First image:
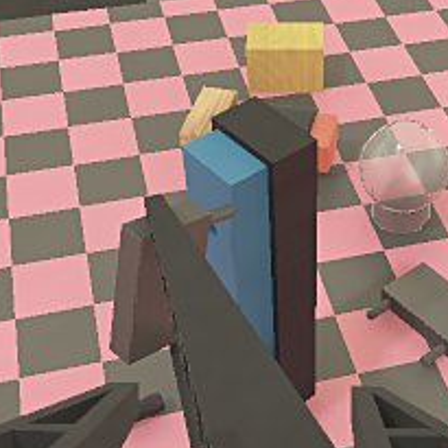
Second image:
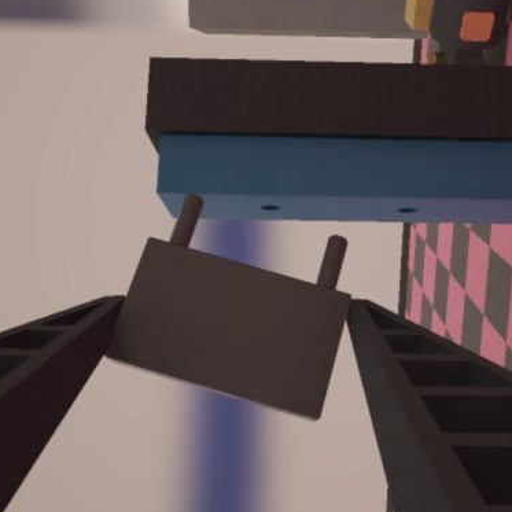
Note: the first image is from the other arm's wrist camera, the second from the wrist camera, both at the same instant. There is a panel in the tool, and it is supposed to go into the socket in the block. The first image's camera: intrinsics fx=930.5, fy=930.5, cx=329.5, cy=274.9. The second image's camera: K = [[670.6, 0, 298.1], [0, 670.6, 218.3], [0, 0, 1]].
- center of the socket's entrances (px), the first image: (216, 265)
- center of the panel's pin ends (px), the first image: (222, 255)
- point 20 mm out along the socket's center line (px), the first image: (164, 295)
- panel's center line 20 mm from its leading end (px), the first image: (172, 277)
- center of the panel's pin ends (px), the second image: (267, 217)
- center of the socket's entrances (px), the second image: (339, 209)
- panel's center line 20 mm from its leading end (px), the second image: (238, 306)
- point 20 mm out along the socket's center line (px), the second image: (339, 295)
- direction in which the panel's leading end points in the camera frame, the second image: [0.27, -0.90, 0.34]
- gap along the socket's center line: 5.1 mm
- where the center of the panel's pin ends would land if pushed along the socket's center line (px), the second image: (267, 194)
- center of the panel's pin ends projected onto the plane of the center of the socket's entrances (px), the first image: (236, 247)
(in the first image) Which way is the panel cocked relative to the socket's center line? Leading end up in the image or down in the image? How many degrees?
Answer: 5° down
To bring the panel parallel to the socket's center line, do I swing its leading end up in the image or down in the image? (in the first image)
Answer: up
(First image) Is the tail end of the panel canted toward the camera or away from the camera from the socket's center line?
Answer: toward
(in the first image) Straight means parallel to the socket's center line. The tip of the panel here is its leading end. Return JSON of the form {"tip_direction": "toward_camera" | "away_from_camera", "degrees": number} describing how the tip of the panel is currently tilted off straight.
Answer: {"tip_direction": "away_from_camera", "degrees": 16}
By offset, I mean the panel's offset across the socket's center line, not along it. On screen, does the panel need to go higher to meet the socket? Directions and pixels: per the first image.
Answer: No
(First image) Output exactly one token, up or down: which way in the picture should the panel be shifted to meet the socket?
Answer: down
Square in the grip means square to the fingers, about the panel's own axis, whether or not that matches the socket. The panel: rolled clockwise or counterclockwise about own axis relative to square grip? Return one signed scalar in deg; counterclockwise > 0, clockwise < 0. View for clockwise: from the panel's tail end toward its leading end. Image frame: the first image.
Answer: -1
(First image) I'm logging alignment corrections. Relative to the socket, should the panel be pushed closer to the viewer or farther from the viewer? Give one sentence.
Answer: It should be pushed farther from the viewer.
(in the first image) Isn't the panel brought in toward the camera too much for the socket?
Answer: Yes
